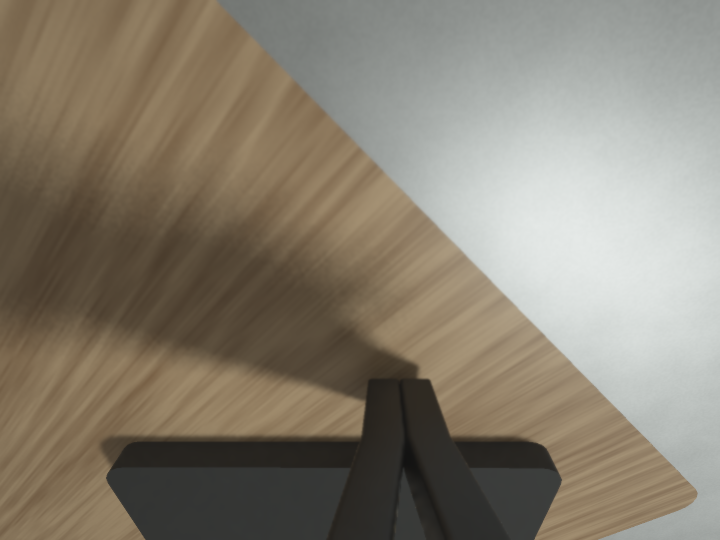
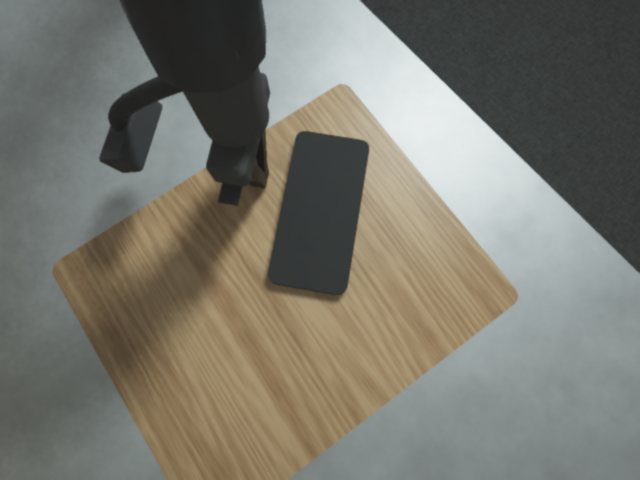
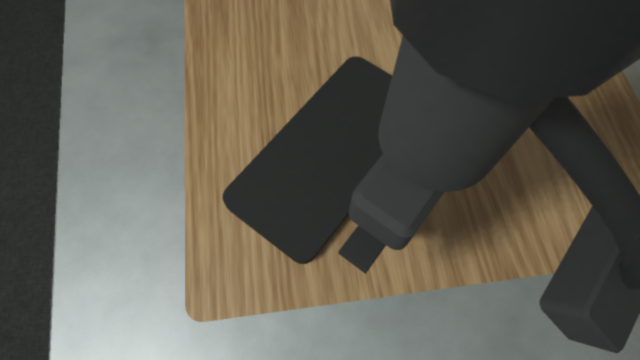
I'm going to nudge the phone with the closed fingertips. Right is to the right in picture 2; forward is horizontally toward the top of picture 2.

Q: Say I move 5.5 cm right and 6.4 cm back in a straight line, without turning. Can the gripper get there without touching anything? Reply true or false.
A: false
